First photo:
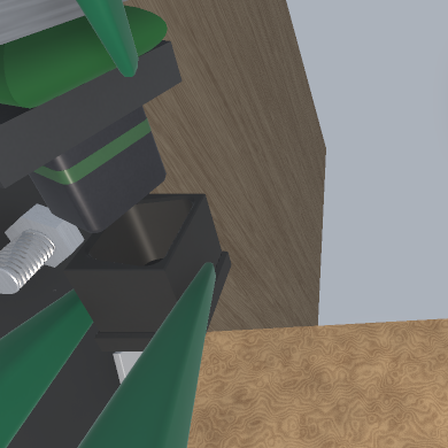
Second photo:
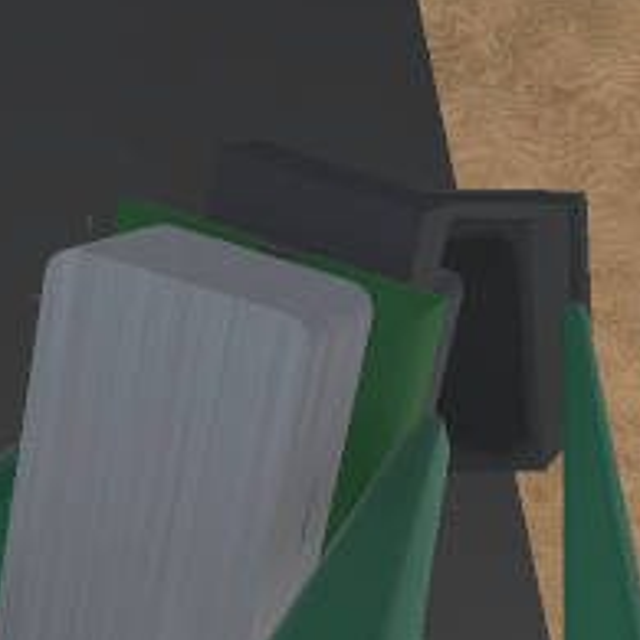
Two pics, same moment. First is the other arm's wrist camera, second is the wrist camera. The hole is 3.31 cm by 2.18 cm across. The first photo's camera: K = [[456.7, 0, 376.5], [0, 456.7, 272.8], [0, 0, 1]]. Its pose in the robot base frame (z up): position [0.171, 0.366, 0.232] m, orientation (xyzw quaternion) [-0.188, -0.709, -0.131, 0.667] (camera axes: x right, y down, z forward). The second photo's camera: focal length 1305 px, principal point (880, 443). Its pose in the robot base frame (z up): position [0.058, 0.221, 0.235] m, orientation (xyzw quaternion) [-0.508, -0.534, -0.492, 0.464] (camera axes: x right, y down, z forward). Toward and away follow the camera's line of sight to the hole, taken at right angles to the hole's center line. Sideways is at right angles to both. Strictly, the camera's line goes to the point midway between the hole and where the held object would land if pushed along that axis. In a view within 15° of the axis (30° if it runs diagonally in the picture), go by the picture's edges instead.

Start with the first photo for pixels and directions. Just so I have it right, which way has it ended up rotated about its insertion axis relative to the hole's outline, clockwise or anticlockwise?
Clockwise
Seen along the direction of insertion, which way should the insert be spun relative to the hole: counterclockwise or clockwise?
It should be spun counterclockwise.
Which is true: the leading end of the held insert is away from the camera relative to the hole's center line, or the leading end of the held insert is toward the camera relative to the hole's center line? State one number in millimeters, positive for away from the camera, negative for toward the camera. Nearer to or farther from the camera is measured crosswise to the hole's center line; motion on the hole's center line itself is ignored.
4.0
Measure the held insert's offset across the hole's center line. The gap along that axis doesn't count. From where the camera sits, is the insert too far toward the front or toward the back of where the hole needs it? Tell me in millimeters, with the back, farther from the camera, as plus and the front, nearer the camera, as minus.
+4.0 mm
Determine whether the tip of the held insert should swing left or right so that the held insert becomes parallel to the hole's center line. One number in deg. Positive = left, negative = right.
1
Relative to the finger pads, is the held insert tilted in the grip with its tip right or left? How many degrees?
0 deg
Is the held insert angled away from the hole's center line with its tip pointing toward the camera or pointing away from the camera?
away
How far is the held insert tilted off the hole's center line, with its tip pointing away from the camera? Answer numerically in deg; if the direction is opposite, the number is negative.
2
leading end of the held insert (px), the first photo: (109, 198)
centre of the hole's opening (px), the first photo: (141, 227)
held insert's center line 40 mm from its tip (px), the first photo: (37, 45)
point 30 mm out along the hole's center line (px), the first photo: (100, 129)
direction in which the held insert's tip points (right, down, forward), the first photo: [-0.01, 0.73, 0.69]
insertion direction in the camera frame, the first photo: [0.00, 0.75, 0.66]
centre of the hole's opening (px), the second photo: (444, 348)
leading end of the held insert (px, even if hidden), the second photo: (378, 355)
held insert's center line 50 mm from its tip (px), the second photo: (203, 469)
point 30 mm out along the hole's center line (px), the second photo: (367, 395)
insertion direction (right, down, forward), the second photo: [0.00, -0.27, 0.96]
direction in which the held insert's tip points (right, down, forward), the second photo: [-0.01, -0.30, 0.95]
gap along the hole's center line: 9.5 mm
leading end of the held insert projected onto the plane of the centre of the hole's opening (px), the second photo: (402, 342)
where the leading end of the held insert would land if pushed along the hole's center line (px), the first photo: (121, 225)
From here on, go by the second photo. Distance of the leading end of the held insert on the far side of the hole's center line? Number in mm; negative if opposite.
4.8
